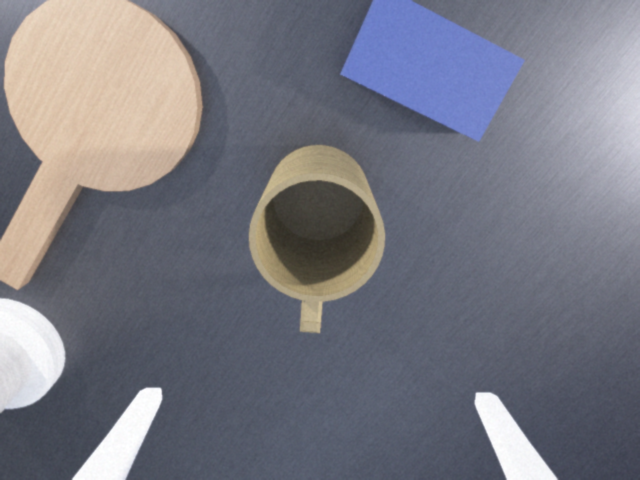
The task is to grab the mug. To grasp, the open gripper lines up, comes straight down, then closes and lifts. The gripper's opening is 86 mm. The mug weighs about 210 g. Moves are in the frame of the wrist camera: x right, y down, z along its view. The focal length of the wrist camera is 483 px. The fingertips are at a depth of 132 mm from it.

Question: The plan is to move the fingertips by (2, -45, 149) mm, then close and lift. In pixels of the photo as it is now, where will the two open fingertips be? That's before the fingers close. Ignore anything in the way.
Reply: (248, 234) and (396, 236)

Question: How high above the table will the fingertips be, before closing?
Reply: 72 mm

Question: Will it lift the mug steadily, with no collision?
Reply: Yes.

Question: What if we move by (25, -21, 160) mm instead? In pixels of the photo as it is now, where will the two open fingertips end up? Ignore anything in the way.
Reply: (290, 274) and (432, 276)

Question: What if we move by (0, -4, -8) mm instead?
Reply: (150, 387) and (485, 392)

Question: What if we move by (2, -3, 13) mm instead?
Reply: (182, 369) and (468, 373)

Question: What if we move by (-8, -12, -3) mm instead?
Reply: (126, 351) and (448, 355)

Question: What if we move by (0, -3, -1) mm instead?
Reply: (159, 382) and (477, 387)
